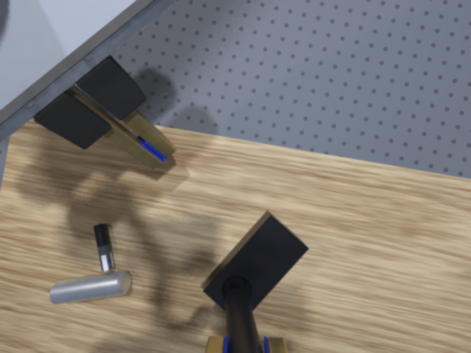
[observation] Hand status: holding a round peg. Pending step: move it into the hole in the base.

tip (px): (236, 300)
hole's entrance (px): (236, 290)
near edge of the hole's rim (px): (237, 277)
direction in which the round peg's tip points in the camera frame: [-0.09, 0.01, 1.00]
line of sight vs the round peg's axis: 31°
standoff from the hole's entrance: 1.5 mm
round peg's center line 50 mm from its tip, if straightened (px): (233, 350)
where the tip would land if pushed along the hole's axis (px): (236, 299)
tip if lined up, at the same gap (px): (236, 291)

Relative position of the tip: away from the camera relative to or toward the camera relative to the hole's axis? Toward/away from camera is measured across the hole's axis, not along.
away

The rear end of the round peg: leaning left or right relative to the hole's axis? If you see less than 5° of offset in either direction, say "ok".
right

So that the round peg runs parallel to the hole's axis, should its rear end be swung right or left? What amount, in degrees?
left, 7°

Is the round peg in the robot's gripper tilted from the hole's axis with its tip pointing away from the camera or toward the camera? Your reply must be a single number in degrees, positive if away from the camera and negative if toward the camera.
1
